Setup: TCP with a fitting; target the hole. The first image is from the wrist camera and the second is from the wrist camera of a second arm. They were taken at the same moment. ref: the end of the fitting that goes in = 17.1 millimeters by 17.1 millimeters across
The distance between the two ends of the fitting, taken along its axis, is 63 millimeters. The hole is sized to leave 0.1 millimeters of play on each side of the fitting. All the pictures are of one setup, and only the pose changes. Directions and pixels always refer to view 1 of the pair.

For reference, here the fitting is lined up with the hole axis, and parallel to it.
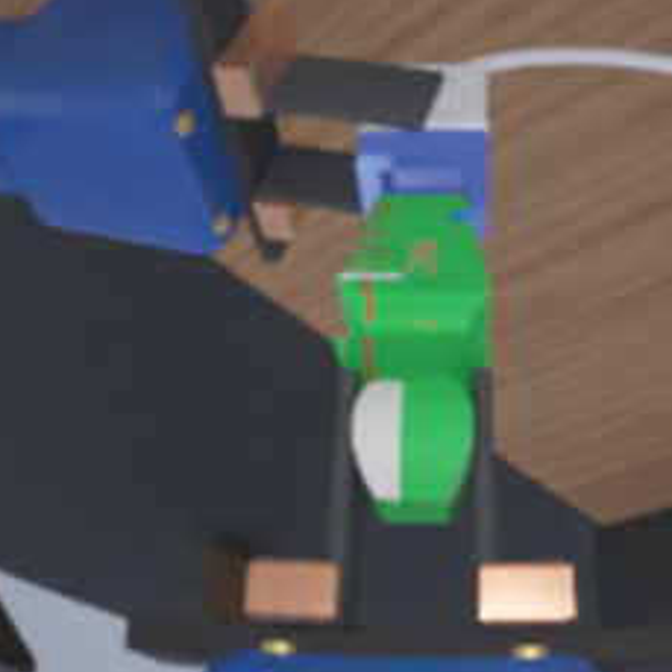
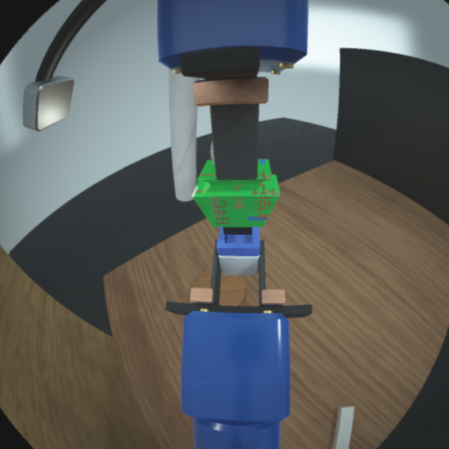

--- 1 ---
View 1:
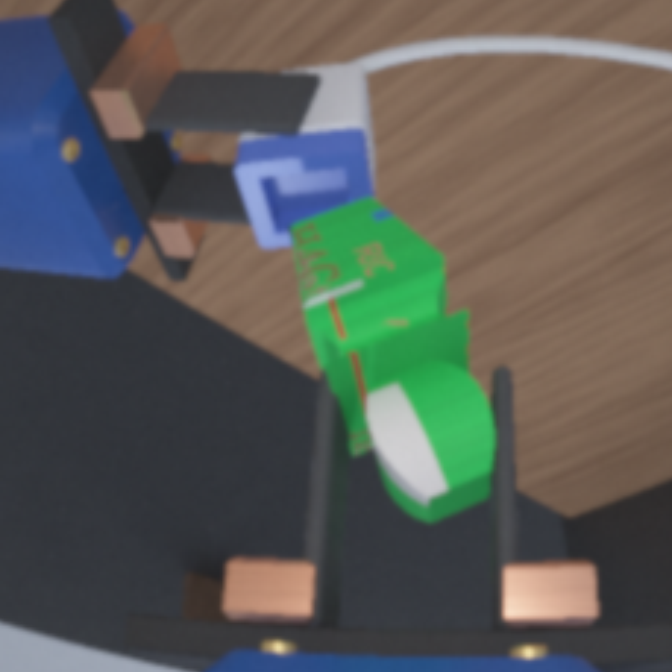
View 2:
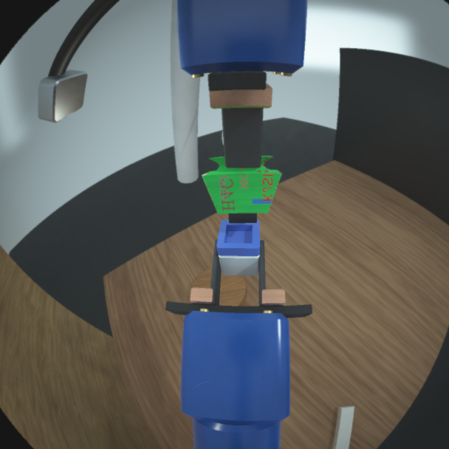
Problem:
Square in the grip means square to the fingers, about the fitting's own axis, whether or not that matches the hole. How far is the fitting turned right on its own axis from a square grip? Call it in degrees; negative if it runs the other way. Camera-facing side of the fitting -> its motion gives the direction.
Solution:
0
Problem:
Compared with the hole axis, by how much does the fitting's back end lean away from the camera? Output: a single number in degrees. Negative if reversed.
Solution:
-4
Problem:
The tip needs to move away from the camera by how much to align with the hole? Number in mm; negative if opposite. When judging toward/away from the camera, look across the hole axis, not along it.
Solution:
-2.1
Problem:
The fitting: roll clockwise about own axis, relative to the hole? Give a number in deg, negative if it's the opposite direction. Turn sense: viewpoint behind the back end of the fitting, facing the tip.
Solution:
0
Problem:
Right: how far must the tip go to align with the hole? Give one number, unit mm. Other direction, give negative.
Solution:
-5.2
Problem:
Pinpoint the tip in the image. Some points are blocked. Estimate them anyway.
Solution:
(332, 239)

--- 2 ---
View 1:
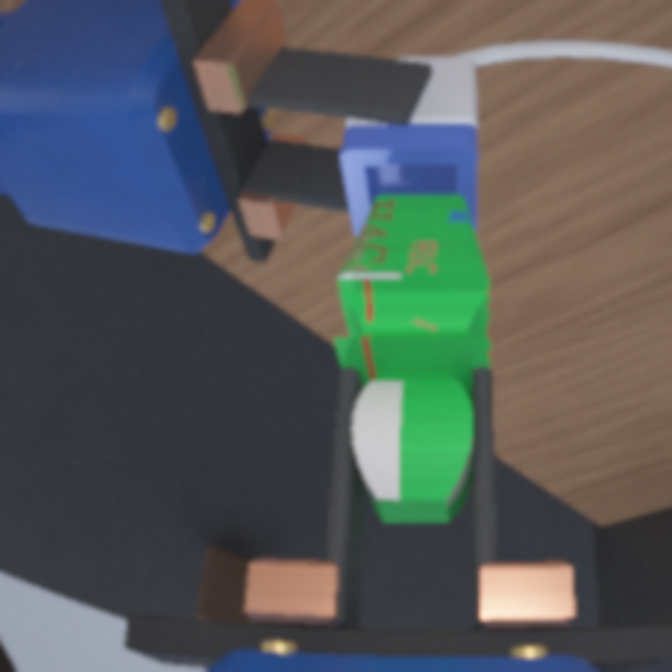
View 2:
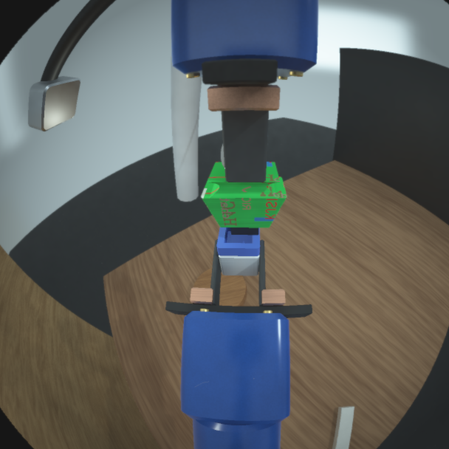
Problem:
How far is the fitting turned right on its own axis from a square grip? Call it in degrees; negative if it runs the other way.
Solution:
0
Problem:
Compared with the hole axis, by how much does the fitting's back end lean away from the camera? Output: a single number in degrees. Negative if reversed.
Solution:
0
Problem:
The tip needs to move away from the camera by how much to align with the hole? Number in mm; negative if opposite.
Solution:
-3.8
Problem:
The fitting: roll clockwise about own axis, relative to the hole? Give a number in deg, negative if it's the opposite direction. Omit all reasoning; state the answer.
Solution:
0
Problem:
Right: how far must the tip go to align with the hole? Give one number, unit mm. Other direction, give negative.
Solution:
-2.8
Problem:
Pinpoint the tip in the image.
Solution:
(423, 221)
